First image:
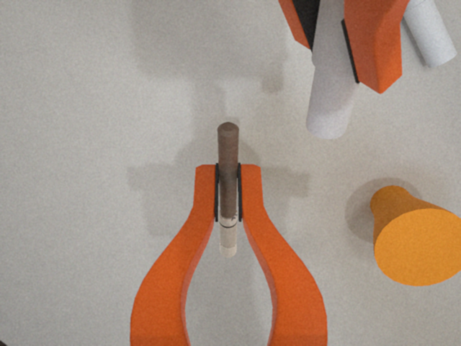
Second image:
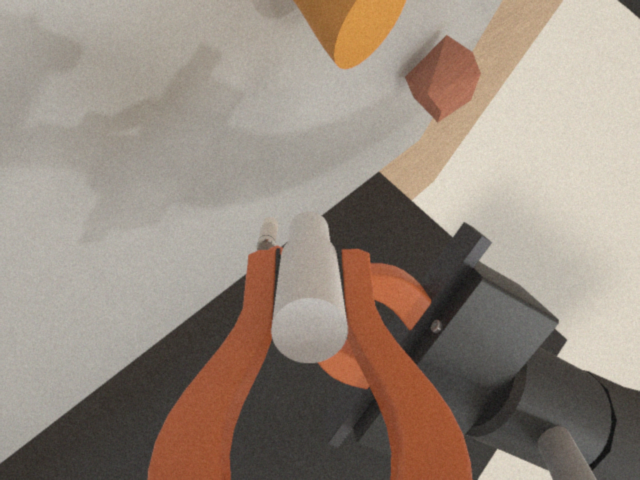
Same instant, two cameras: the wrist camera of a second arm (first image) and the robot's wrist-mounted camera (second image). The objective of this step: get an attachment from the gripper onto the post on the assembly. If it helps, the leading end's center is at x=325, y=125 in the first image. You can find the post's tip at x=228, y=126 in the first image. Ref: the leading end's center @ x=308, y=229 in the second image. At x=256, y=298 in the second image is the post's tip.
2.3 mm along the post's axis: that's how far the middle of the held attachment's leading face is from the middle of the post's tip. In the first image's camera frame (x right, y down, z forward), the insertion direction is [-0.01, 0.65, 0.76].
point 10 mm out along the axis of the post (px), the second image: x=253, y=312
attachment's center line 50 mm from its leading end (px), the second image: x=309, y=310
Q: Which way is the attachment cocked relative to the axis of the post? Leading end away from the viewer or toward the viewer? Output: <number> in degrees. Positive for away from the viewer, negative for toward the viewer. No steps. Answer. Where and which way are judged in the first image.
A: 1
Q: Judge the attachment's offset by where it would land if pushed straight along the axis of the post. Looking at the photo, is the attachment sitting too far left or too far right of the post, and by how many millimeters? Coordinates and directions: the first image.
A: Too far right, 30.4 mm
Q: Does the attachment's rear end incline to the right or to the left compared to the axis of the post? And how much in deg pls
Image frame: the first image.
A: left, 3°
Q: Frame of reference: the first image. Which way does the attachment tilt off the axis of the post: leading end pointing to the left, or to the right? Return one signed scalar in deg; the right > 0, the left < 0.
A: 3
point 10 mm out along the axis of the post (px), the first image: x=228, y=101
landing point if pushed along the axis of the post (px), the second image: x=308, y=227
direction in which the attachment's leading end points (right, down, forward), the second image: [-0.03, -0.37, 0.93]
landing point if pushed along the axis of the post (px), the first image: x=324, y=131
